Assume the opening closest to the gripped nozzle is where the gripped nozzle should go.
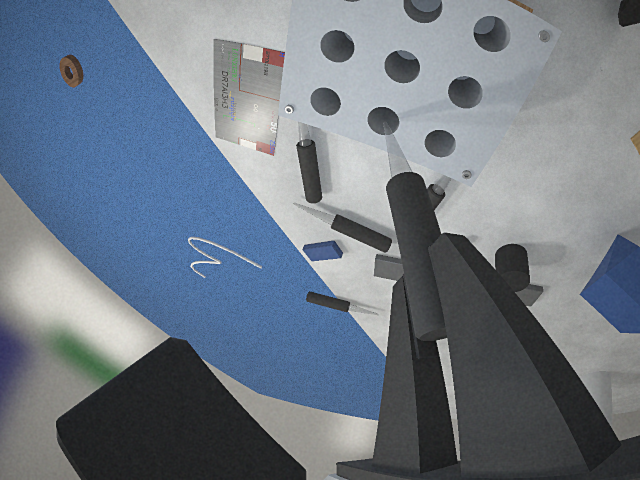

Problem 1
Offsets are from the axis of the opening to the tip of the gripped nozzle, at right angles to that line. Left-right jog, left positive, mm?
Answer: 1.0 mm
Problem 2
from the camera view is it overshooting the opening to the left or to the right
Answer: to the right
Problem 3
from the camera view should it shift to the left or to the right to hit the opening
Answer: to the left
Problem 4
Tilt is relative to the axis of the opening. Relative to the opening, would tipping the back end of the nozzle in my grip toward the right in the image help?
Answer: No
